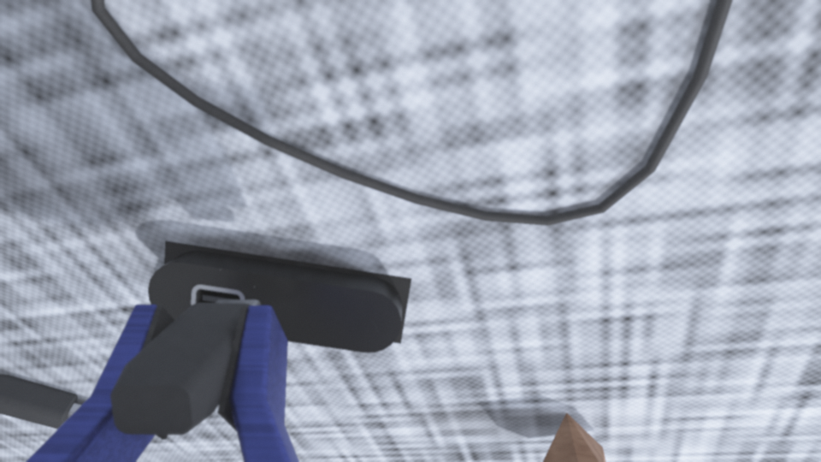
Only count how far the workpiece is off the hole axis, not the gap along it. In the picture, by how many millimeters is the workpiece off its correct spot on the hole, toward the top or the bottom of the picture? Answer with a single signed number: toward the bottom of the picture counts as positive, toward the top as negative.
-2 mm

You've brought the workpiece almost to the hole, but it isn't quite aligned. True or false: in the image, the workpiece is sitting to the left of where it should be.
False

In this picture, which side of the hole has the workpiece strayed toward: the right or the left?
It has strayed toward the right.

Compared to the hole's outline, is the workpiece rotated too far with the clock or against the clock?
against

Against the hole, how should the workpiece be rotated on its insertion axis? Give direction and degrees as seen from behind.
Clockwise 9°

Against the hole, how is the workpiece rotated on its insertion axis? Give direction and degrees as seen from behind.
Anticlockwise 9°
